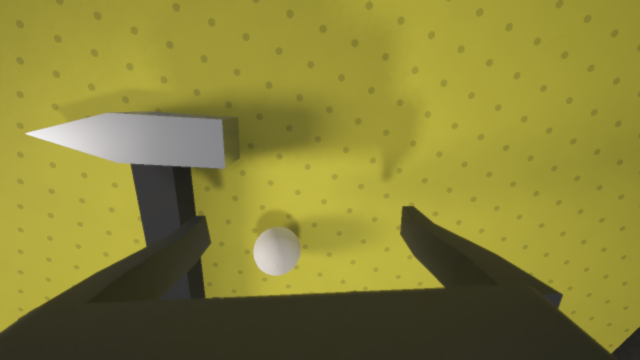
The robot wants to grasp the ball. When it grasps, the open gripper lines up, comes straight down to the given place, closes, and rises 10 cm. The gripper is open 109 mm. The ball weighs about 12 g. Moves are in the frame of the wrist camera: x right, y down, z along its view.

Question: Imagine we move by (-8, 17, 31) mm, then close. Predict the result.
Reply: It's held firmly, and lifts cleanly.

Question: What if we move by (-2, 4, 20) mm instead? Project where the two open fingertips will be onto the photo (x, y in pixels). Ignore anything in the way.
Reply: (219, 229) and (387, 222)

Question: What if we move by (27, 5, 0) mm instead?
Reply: (255, 239) and (448, 230)

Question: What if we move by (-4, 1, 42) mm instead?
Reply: (230, 218) and (376, 212)

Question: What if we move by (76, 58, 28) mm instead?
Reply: (339, 305) and (498, 298)

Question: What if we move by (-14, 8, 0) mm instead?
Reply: (184, 242) and (377, 234)

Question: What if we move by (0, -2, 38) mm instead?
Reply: (233, 215) and (383, 208)
